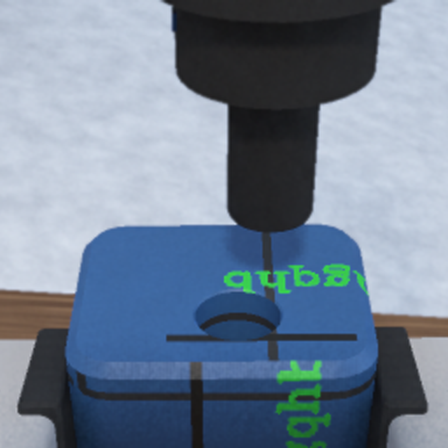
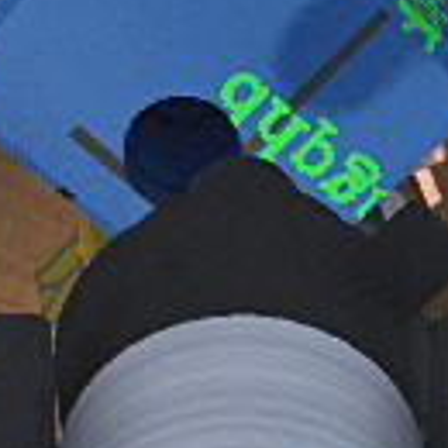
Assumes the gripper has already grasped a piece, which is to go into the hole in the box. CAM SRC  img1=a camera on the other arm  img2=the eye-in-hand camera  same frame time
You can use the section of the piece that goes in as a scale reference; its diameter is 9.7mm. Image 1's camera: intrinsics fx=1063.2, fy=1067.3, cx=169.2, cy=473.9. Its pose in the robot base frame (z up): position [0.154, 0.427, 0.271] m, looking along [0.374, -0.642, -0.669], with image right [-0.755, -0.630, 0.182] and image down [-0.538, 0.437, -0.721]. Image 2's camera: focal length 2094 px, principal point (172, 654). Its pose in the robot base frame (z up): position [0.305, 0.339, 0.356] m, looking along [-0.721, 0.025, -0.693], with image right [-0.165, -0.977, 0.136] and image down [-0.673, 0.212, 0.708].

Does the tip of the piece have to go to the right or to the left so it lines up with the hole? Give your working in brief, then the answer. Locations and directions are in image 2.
Tip at (241, 208), hole at (182, 153)
Gap along the axis ≈ 11.2 mm
Pushed straight in, it lands at (242, 149)
Its miss has a component of 59.5 px to the right
Scale that way ≈ 11.74 px/mm
Offset = 59.5 / 11.74 = 5.1 mm
=> left
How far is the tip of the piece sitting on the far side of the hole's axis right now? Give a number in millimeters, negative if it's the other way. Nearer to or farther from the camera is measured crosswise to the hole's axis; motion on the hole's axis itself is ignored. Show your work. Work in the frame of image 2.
Image 2: tip at (241, 208), hole at (182, 153)
Image 1: tip at (269, 211), hole at (237, 313)
Let g be the gap along the axis, d the offset away from image 2's camera, and s the offset to the right in image 2
s ≈ 5.1 mm
In image 2 it looks 4.0 mm out along the axis: 0.41 g + 0.91 d - 0.03 s = 4.0
In image 1 it looks 11.4 mm out along the axis: 0.82 g - 0.42 d + 0.38 s = 11.4
Solving: g = 11.3 mm, d = -0.5 mm
=> -0.5
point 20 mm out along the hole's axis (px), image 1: (240, 153)
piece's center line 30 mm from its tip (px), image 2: (240, 399)
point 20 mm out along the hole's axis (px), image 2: (176, 262)
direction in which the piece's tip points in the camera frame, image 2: [0.03, -0.61, 0.79]
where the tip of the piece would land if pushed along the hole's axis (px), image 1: (266, 295)
